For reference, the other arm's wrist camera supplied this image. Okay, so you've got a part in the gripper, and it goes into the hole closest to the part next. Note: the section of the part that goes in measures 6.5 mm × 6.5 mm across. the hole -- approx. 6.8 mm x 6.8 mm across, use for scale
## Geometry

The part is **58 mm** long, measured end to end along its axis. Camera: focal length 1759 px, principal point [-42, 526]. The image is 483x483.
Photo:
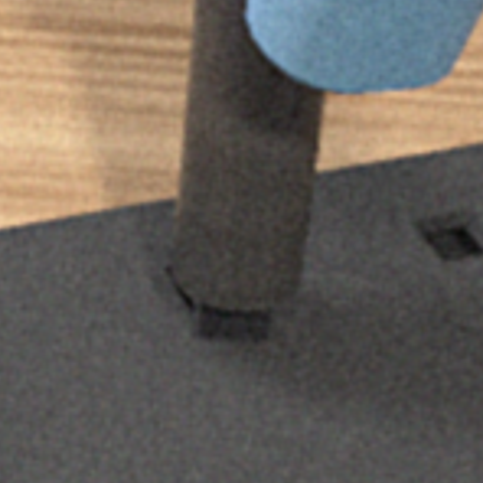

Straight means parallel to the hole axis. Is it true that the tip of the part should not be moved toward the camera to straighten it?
Yes
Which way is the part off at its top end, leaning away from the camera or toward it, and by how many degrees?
Away from the camera, 12°
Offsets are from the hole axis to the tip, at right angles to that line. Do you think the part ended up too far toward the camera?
Yes
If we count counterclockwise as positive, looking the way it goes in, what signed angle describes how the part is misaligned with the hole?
-21°
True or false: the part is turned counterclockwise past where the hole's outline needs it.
False
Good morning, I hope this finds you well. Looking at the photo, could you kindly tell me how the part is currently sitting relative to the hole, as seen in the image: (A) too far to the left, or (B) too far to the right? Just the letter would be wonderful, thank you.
B
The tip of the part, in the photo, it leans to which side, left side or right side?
right
